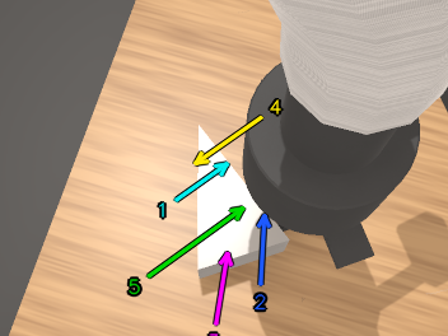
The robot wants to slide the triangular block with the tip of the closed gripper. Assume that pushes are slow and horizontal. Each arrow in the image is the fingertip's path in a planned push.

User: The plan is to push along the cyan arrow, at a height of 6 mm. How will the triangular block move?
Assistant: It slides, and turns clockwise by about 30° (seen from above).
